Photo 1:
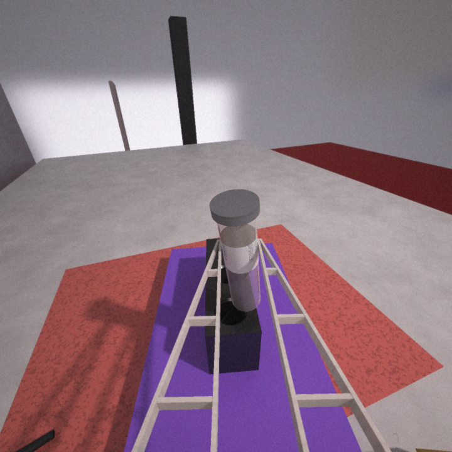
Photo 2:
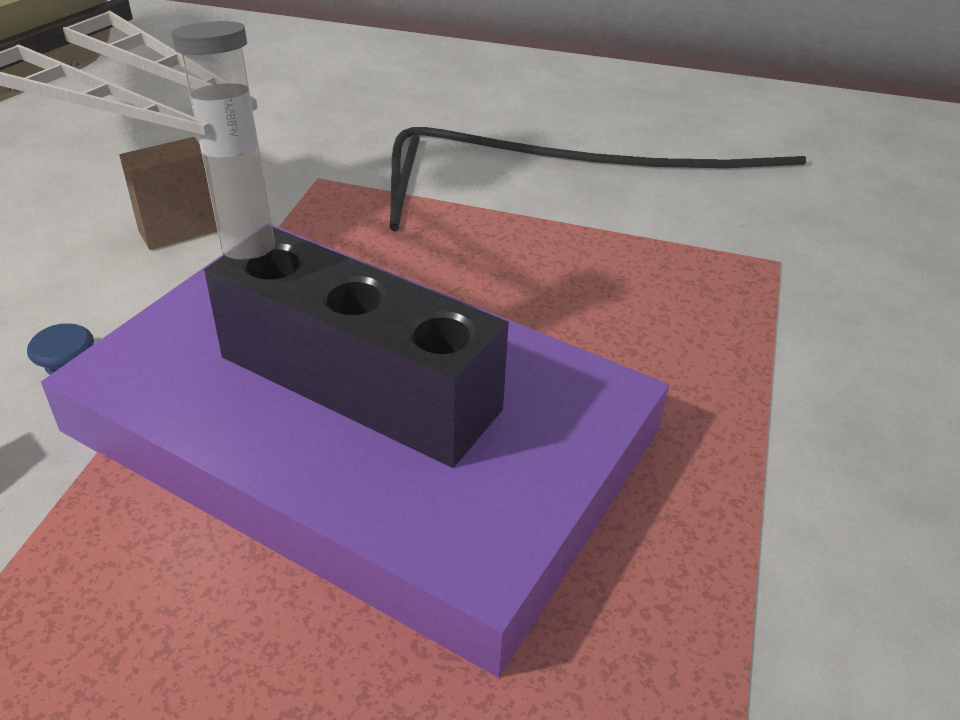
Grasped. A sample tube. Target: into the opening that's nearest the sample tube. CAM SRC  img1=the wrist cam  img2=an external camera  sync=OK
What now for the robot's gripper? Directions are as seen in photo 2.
Tilt the sample tube's tail end 10 degrees closer to the camera, pivoting on its tip. Shift the sample tube 10 mm right and 8 mm farther from the camera. Then guide it straight in.
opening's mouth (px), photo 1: [230, 310]
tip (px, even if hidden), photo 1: [246, 299]
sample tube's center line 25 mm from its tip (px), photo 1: [243, 280]
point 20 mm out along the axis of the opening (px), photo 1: [230, 294]
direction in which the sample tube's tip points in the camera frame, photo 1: [0.12, 0.77, 0.62]
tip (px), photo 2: [248, 249]
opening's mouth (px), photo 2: [272, 260]
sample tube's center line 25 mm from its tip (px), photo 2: [239, 196]
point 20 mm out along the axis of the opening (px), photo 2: [267, 224]
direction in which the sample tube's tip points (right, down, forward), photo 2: [0.04, 0.85, 0.53]
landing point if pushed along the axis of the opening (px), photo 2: [252, 274]
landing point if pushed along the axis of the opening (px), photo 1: [245, 310]
